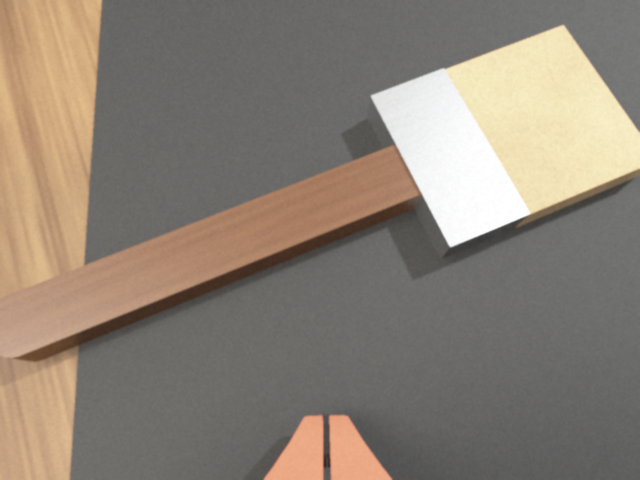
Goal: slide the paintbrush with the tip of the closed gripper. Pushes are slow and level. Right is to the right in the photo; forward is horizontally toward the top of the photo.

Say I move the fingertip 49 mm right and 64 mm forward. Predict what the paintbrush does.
It slides, and turns counterclockwise by about 10° (seen from above).

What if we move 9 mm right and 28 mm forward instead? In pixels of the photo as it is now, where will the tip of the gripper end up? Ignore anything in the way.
(357, 314)

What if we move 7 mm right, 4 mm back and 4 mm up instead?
(353, 436)

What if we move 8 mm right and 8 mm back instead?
(356, 453)
